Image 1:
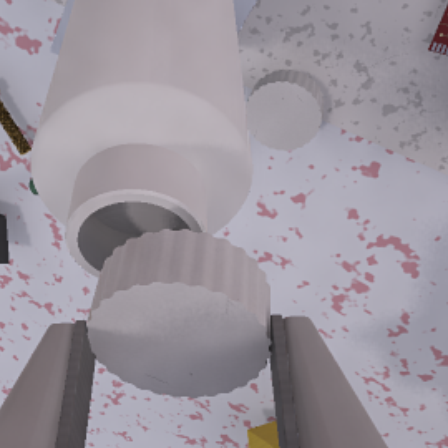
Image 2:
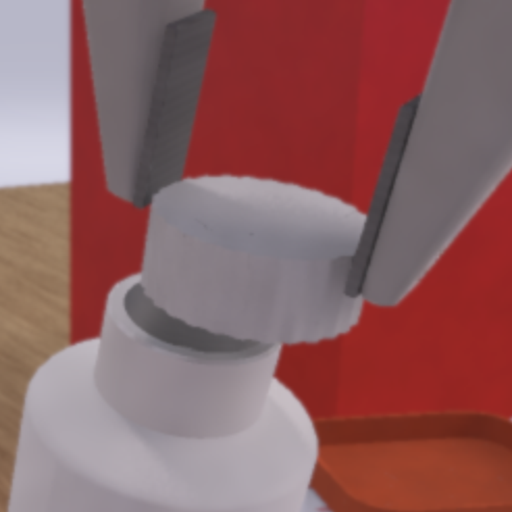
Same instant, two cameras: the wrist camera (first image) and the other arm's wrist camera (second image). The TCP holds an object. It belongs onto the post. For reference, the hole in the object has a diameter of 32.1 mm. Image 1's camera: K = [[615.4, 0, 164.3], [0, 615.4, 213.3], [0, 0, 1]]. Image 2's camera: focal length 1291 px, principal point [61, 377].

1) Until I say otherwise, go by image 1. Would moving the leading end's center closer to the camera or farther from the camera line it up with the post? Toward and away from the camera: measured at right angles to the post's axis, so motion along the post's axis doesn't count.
closer
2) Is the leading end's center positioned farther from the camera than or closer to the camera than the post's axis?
farther
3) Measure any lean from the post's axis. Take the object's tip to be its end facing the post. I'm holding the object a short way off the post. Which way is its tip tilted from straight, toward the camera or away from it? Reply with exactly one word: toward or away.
away
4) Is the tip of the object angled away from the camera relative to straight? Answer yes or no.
yes
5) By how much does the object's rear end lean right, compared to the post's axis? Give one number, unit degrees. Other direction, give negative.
-5
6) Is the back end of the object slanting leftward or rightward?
It slants leftward.
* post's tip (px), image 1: [136, 244]
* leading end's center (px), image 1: [183, 292]
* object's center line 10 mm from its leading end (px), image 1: [179, 329]
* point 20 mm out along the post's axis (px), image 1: [129, 319]
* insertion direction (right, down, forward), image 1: [0.03, -0.70, 0.72]
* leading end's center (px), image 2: [249, 293]
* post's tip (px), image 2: [196, 312]
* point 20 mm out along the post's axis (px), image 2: [220, 209]
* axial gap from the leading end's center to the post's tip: 10.1 mm
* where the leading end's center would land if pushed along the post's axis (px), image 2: [236, 345]
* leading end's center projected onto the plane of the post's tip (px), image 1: [184, 256]
